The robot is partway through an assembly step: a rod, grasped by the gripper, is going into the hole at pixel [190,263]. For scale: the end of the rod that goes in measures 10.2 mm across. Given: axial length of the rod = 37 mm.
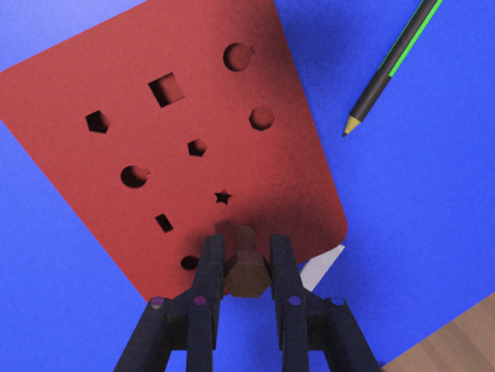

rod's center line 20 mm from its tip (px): x=246, y=256
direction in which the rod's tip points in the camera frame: [-0.05, -0.44, 0.89]
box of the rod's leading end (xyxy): [236, 226, 252, 240]
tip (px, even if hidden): x=244, y=233

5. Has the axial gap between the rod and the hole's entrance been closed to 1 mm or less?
yes
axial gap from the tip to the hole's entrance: 0.6 mm

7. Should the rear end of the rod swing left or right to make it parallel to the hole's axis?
right
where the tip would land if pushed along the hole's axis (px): x=244, y=232
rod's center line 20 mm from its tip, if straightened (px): x=250, y=256

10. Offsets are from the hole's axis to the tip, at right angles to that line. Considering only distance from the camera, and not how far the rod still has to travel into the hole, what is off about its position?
It is too close to the camera

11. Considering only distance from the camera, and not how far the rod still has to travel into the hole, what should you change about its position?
Move it farther from the camera
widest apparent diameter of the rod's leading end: 17 px
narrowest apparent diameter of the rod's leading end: 14 px
